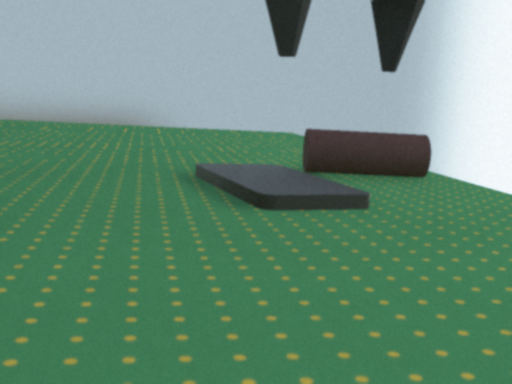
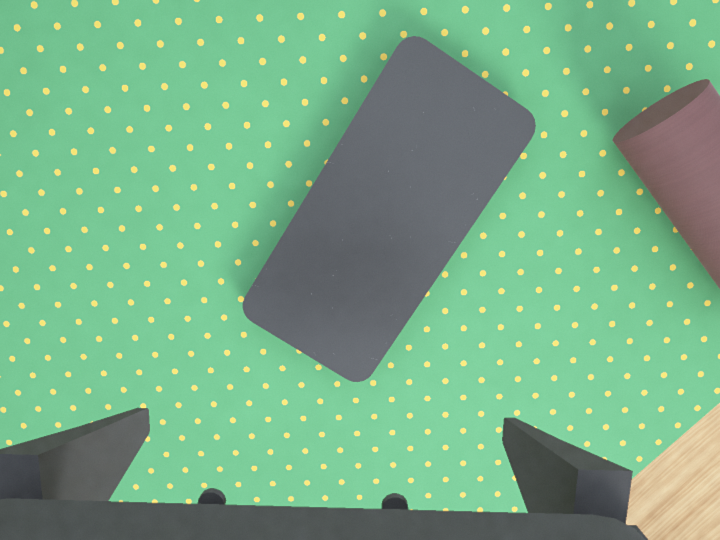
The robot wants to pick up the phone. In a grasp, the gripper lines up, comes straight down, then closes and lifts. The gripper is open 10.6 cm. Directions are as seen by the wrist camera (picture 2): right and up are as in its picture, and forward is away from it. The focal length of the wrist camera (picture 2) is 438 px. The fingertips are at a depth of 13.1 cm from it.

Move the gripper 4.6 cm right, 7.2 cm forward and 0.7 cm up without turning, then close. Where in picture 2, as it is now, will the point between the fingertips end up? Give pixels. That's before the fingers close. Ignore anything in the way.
[436, 355]

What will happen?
A finger hits the phone on the way in.

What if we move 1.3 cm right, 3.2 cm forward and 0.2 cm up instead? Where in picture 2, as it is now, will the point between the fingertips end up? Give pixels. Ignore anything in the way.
[367, 388]

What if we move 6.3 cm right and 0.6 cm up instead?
[534, 405]
